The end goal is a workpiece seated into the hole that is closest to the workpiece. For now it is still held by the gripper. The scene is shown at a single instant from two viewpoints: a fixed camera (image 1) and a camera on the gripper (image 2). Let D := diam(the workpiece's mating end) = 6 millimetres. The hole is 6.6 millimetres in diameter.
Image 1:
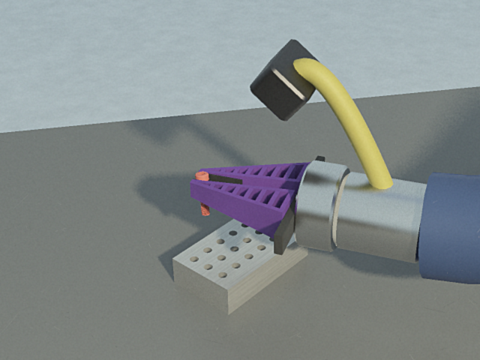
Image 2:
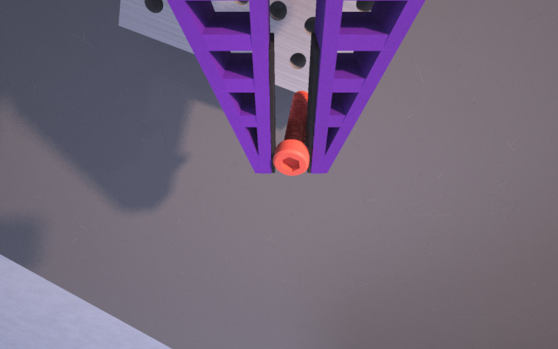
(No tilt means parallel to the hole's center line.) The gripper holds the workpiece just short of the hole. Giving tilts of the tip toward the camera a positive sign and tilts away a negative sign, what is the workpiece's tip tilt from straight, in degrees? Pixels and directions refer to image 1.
+10°

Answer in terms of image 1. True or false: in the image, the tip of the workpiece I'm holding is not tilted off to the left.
True
